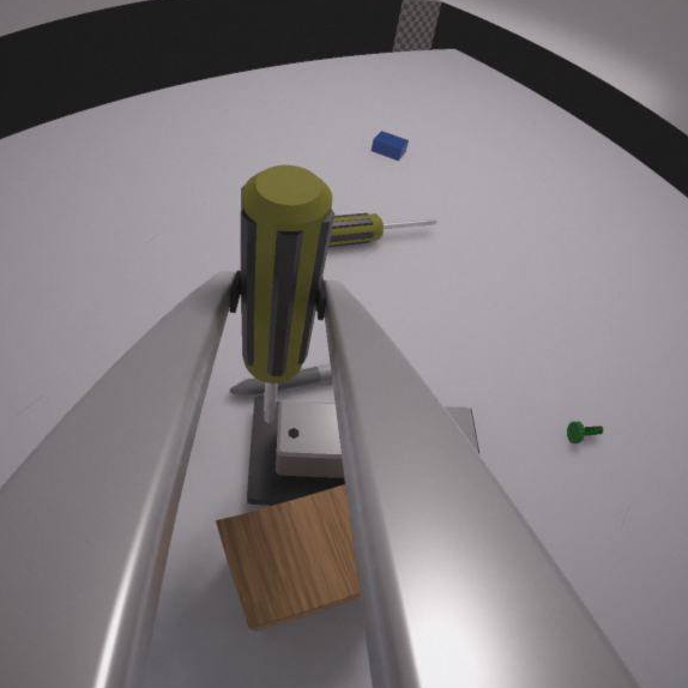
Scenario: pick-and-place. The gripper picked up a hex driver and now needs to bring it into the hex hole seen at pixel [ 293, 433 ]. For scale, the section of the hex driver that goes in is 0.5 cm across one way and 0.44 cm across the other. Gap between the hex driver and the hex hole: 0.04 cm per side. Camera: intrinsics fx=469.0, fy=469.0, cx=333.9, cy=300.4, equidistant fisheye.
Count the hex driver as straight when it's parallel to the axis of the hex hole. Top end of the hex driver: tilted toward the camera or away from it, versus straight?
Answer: Toward
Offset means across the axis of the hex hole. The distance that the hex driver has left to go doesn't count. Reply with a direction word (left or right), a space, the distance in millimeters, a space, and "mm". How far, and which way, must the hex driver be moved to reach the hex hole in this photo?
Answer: right 11.6 mm
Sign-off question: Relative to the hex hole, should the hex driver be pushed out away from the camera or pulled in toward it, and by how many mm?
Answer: In toward the camera, 1.1 mm
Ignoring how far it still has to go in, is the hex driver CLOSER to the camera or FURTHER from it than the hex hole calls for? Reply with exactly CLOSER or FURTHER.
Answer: FURTHER
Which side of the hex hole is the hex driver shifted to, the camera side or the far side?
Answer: The far side, 1.1 mm.
